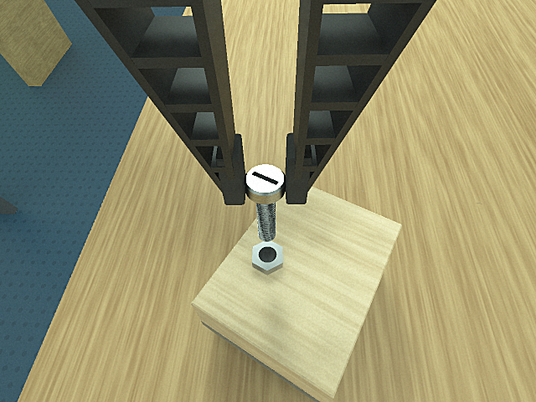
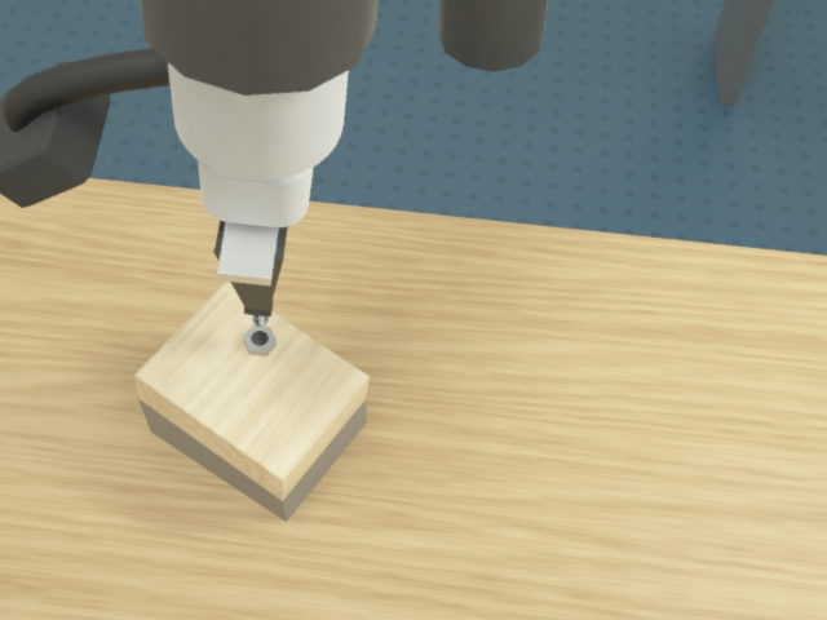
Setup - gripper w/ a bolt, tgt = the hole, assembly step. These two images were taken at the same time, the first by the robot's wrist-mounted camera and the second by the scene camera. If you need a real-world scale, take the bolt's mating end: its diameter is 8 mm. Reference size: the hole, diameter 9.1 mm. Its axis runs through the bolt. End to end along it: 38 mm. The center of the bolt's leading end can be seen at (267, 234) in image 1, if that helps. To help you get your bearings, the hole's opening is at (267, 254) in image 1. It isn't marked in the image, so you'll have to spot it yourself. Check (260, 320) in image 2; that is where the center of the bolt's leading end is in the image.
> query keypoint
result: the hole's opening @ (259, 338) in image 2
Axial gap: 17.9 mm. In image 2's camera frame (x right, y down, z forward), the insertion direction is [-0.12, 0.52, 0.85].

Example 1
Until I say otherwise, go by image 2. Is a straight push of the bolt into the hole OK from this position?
Yes. It's lined up and straight, so guide it straight in.
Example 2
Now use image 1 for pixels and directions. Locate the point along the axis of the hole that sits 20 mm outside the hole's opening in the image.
(266, 233)
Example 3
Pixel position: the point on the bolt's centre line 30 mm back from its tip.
(265, 192)
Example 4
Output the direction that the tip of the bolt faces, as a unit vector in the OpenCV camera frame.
[0.01, 0.63, 0.78]
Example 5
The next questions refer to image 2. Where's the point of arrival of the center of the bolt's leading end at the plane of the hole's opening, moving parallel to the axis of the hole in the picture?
(260, 338)
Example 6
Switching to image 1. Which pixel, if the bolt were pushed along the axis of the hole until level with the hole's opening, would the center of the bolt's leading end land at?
(267, 253)
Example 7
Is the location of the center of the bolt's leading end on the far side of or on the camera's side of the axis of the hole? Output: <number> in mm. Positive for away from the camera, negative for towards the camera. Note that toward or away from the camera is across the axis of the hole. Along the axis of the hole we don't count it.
+0.3
